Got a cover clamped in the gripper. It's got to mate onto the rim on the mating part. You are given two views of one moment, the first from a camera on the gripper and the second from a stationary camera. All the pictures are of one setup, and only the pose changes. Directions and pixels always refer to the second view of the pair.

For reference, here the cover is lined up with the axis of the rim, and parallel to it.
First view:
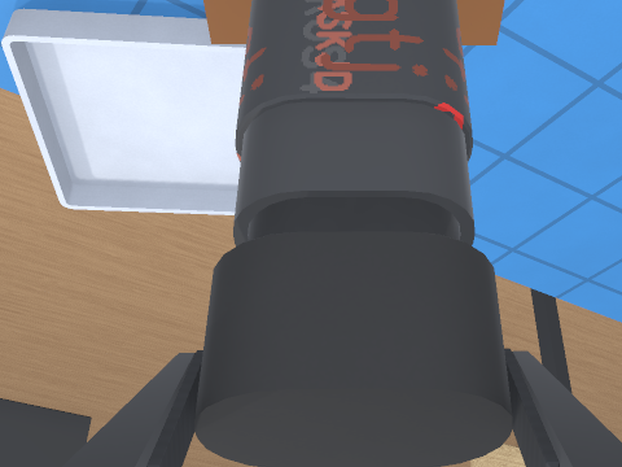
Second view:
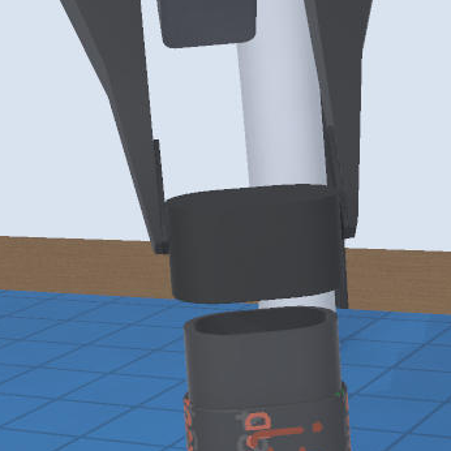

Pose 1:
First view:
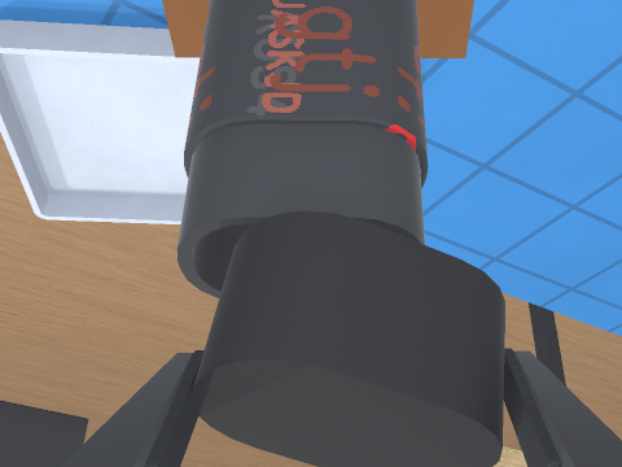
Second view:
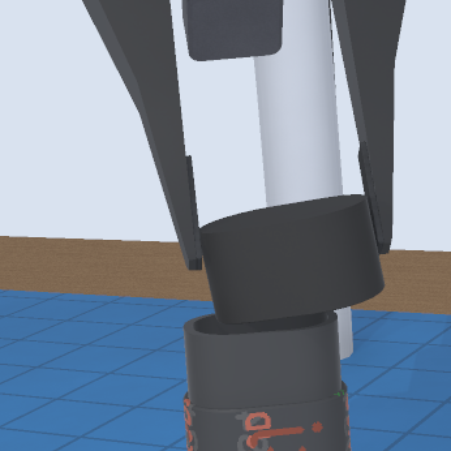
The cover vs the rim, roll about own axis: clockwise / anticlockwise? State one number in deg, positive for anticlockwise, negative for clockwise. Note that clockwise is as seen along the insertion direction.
-24
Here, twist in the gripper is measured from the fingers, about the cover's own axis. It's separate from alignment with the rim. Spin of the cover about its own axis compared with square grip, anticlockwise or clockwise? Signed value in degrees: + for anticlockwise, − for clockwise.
-25
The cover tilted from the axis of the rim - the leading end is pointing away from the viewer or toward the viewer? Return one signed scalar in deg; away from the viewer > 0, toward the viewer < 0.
-2
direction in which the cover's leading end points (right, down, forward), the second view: [0.21, 0.97, 0.10]

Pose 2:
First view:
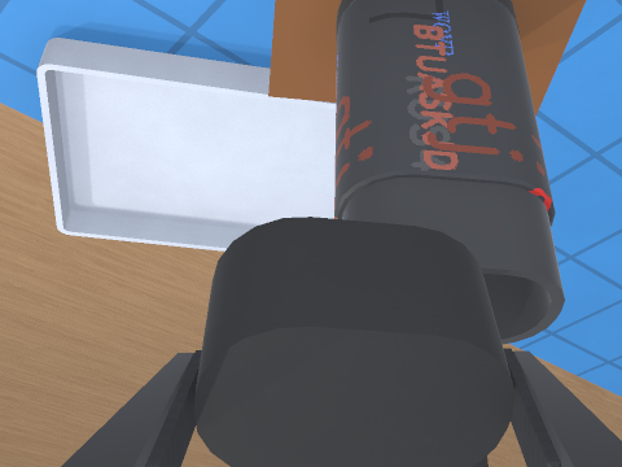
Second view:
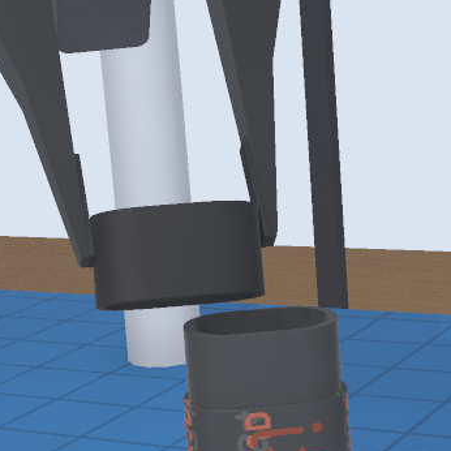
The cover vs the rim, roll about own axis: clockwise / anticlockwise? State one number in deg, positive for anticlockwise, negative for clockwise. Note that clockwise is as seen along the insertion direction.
-1
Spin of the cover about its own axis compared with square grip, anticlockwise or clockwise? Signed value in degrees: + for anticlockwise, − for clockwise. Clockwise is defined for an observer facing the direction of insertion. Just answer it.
-8
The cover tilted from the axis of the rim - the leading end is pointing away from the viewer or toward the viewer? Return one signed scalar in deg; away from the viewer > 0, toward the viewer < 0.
-17
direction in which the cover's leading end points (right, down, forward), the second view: [0.09, 0.98, -0.17]

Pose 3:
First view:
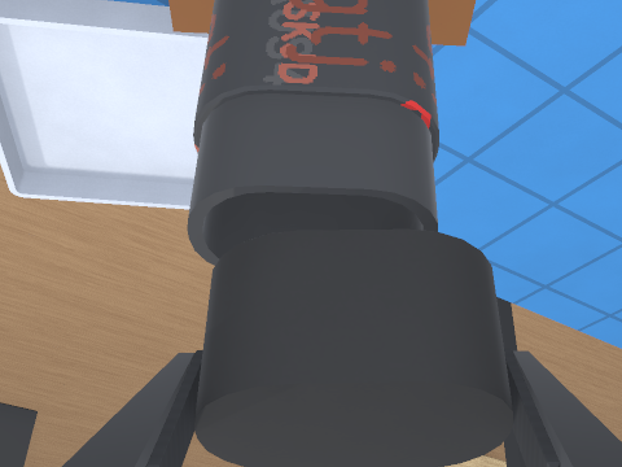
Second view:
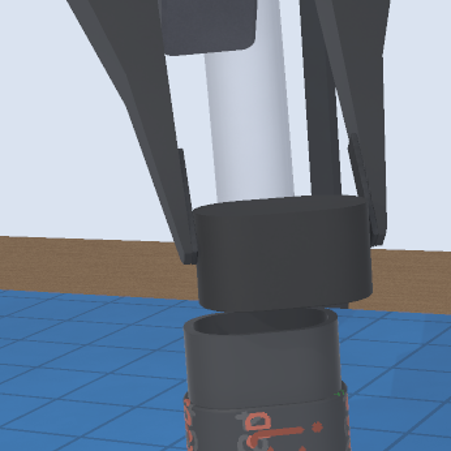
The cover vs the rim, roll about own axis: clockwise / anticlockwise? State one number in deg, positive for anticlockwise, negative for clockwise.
3
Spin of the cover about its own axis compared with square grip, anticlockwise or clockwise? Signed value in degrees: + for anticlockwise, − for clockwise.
0
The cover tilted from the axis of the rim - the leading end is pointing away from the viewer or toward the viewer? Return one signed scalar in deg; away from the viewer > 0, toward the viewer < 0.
-2
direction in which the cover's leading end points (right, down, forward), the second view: [0.06, 0.99, 0.10]

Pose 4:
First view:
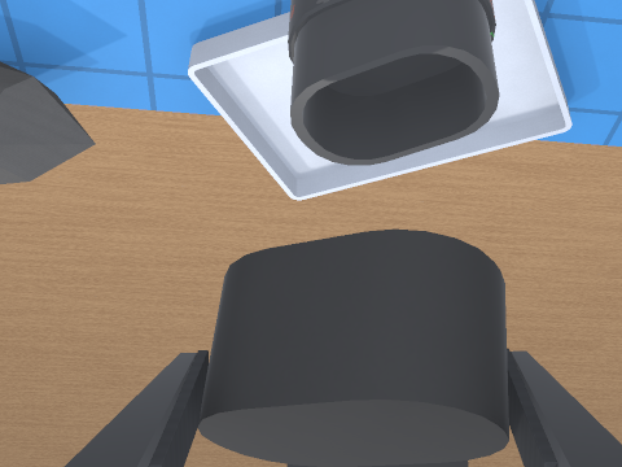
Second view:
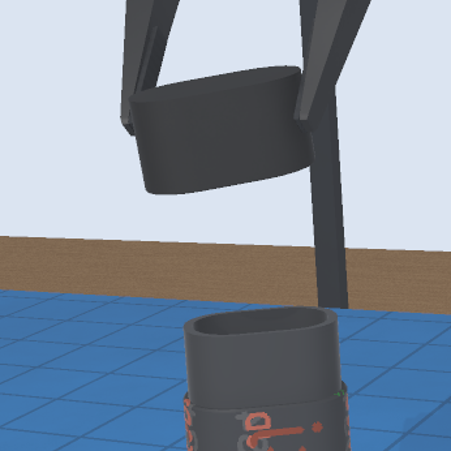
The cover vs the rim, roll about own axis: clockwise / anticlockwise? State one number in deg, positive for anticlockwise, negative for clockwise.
-1
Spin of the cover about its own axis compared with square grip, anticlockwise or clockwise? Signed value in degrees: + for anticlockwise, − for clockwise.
26
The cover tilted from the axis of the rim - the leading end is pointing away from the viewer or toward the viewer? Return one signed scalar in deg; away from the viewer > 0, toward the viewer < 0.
3
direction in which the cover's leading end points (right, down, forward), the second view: [0.17, 0.97, 0.19]

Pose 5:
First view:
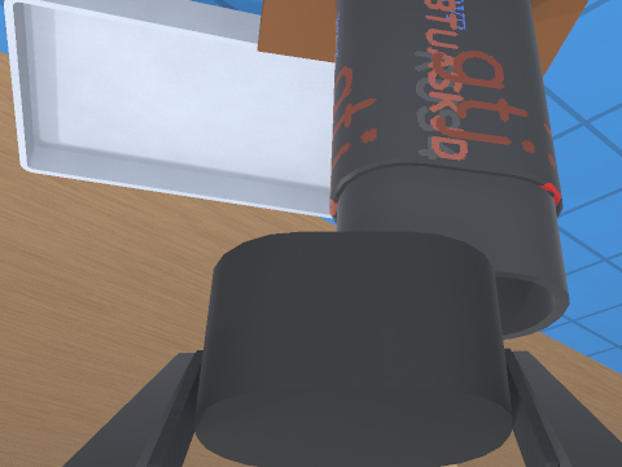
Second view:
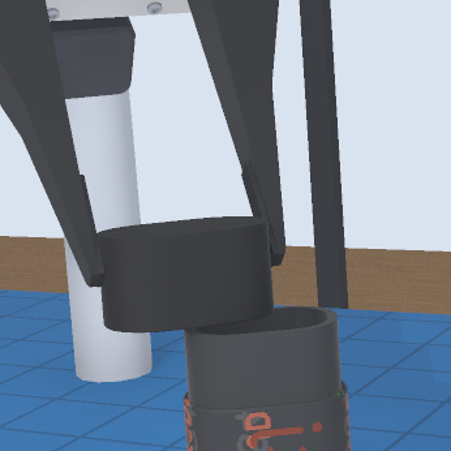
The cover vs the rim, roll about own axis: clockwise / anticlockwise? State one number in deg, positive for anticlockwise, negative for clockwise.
12
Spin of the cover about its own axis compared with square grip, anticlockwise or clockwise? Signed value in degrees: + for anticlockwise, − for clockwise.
0
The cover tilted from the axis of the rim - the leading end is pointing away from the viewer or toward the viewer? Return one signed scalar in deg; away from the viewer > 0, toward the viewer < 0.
-3
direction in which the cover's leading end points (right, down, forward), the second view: [0.07, 0.99, 0.07]
